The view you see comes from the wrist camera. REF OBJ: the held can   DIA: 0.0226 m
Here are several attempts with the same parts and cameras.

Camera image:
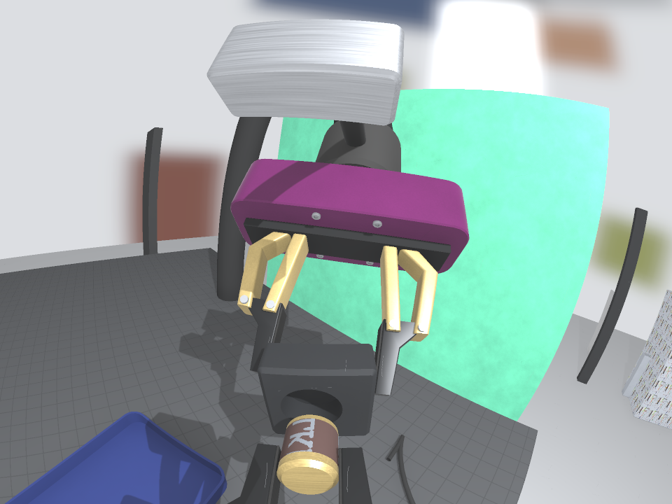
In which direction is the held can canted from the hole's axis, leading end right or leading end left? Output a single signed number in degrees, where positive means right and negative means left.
1
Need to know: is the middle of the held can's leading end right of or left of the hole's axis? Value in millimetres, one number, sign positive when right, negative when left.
1.2
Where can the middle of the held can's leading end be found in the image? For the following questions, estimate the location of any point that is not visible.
(312, 430)

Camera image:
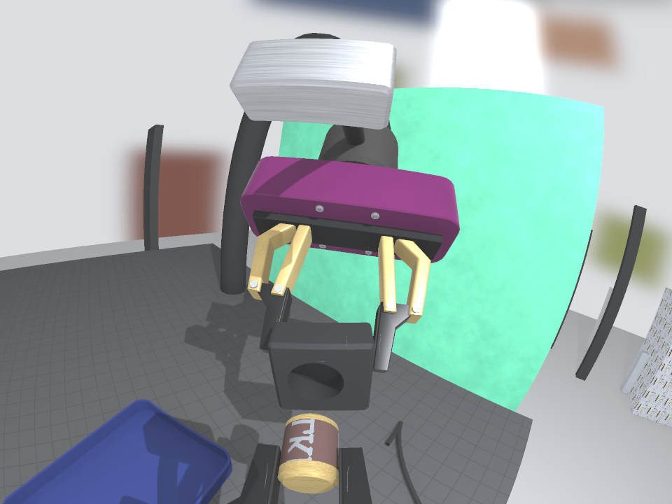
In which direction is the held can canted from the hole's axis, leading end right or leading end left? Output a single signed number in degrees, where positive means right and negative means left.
0
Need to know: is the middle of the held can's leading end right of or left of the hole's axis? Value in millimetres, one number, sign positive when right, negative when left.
0.0
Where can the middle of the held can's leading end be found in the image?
(312, 425)

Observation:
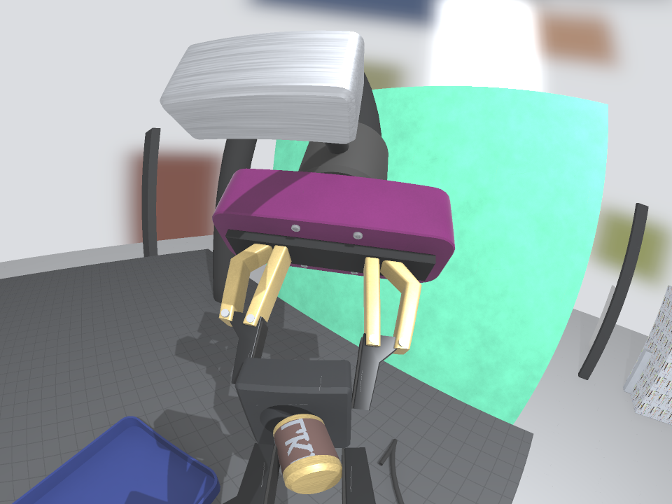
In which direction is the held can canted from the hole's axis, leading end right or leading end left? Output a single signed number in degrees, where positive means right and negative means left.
-17
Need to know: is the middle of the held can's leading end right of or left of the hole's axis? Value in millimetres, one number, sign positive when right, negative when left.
3.9
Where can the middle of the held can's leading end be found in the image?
(298, 427)

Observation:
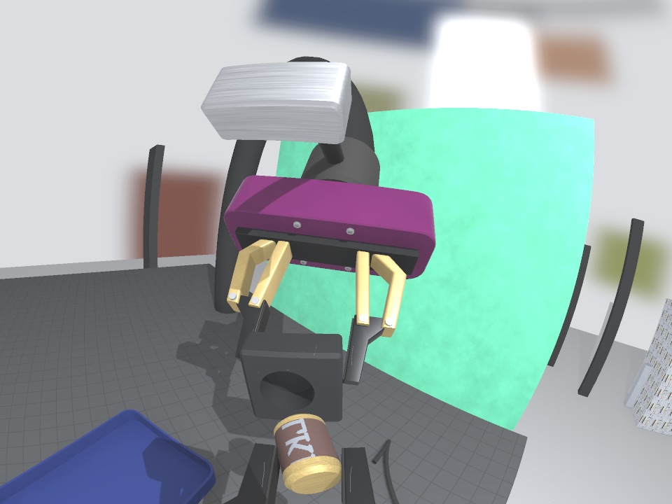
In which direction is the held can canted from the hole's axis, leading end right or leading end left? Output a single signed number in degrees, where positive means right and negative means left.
-18
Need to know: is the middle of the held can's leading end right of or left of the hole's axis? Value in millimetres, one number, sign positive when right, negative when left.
8.3
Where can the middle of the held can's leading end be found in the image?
(298, 426)

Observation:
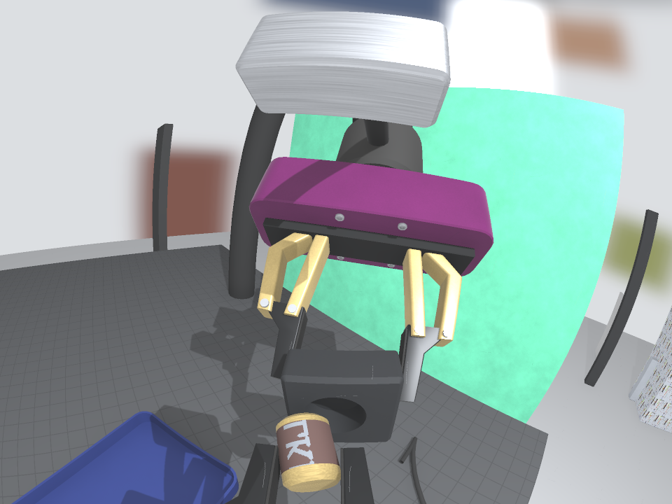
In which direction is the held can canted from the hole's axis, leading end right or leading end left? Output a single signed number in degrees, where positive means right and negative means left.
-15
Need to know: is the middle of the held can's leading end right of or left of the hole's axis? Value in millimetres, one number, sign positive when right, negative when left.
-13.8
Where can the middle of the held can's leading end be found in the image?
(301, 423)

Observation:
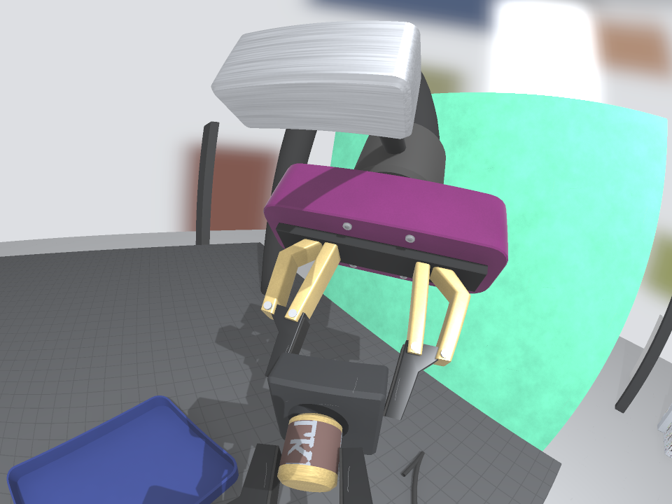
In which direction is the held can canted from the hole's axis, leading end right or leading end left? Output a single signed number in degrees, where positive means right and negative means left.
-8
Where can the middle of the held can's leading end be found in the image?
(316, 422)

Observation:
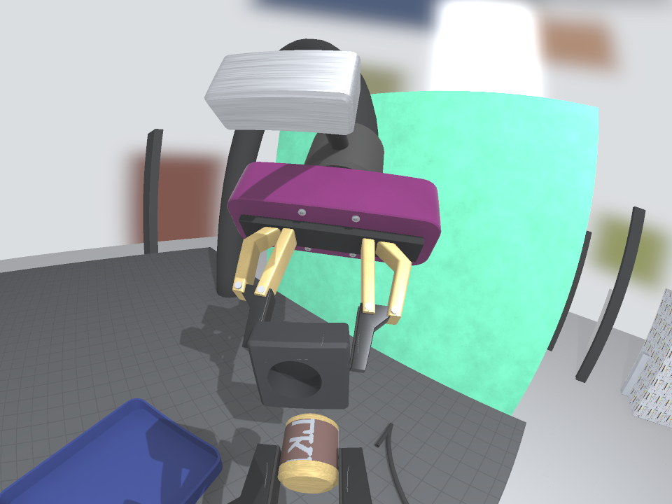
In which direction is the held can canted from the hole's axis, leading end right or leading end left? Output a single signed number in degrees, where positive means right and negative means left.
0
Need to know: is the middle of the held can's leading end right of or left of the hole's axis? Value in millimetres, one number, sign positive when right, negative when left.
10.9
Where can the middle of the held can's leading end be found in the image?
(312, 425)

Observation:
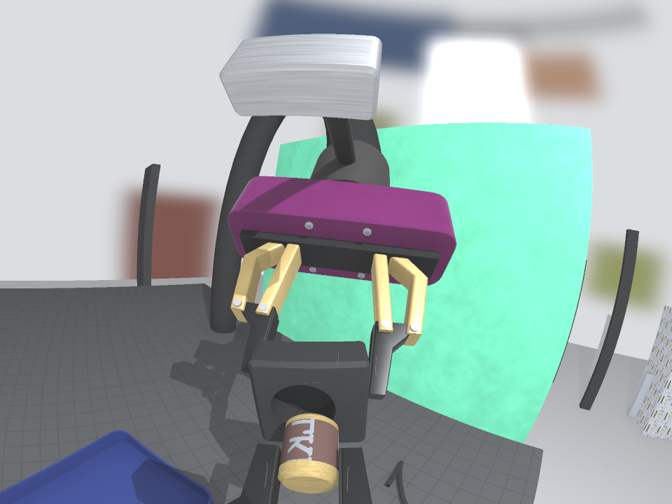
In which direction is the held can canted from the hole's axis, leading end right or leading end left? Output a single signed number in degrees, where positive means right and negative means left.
0
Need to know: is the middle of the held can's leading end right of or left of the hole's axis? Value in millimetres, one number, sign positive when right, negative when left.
4.6
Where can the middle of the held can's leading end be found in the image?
(312, 425)
